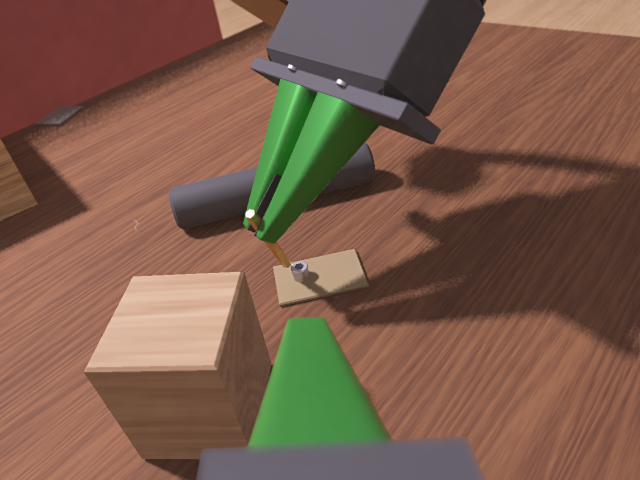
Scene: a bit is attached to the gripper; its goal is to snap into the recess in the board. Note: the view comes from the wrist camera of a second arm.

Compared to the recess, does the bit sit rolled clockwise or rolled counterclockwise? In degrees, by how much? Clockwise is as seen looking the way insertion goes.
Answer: Unclear from this view: probably between 12.0 deg counterclockwise and 50.0 deg counterclockwise. A closer look or another angle would help.

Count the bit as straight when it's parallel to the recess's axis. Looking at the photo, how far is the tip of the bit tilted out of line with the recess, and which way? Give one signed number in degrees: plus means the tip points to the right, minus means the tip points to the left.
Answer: 12.5°

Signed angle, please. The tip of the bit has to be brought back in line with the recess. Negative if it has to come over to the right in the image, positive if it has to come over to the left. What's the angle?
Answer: 12.5°

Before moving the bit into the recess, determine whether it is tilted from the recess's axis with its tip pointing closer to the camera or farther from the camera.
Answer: Farther

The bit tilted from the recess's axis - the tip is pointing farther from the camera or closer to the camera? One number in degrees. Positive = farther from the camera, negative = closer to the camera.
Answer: 18.3

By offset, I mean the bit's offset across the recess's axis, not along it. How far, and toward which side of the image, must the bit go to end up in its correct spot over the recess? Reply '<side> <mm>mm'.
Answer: right 5mm

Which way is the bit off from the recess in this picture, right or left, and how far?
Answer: Left, 5 mm
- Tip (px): (287, 264)
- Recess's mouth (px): (299, 266)
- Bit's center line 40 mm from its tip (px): (254, 219)
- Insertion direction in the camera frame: [0.13, 0.77, 0.62]
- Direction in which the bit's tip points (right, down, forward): [0.28, 0.49, 0.83]
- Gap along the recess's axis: 2 mm
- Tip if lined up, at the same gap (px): (298, 263)
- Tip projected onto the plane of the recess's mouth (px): (288, 267)
